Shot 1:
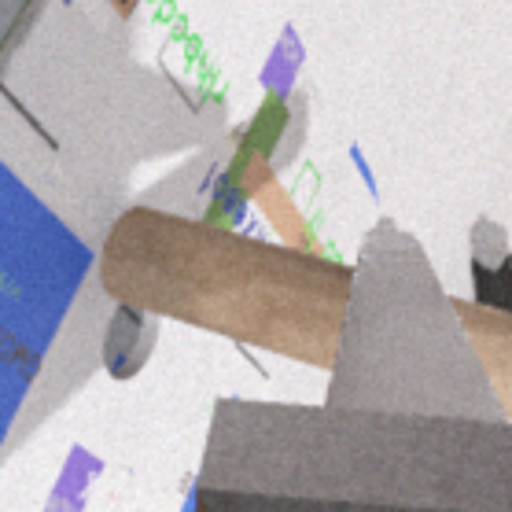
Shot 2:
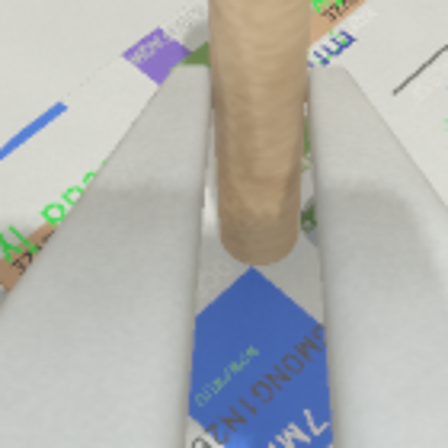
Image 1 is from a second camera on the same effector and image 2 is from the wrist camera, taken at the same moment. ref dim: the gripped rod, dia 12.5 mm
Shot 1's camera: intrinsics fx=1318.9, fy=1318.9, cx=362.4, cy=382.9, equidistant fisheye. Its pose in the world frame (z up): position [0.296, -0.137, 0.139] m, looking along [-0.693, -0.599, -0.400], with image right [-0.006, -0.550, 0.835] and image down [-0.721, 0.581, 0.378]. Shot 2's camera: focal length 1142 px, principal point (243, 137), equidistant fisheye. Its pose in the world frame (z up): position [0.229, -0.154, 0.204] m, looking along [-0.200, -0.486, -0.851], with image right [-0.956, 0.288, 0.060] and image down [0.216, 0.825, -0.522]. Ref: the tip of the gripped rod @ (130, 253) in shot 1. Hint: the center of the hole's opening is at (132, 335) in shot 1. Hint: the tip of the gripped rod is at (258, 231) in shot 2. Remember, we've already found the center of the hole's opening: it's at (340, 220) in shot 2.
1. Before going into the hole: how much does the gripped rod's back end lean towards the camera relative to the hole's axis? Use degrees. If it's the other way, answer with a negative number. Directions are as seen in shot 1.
0
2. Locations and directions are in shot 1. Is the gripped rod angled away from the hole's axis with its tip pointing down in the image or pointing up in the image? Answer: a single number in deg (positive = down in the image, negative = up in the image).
0
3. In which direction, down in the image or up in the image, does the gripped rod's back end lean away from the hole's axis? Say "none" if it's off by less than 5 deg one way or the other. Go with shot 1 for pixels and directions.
none
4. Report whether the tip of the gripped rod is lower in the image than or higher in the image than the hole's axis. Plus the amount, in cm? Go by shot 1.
1.00 cm higher
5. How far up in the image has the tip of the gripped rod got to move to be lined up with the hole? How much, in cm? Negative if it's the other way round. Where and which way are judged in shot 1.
-1.00
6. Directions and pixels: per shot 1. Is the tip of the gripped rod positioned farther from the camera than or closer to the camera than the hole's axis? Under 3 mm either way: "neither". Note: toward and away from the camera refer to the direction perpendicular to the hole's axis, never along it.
Closer
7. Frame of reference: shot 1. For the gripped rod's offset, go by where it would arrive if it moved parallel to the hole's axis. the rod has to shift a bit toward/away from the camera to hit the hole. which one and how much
away, 8.8 mm
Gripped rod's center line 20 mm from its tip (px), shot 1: (264, 294)
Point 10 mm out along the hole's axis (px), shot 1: (194, 357)
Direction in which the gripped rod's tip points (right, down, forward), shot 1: [-0.88, -0.29, 0.38]
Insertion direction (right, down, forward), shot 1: [-0.88, -0.29, 0.38]
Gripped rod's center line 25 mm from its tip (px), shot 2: (259, 139)
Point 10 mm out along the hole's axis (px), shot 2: (344, 186)
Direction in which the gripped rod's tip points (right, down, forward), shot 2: [0.01, 0.58, 0.82]
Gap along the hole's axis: 0.14 cm
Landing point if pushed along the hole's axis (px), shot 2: (258, 235)
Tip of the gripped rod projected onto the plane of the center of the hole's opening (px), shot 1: (122, 250)
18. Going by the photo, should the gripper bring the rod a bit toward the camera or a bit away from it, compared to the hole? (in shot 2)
A bit away from the camera, 3.8 mm.
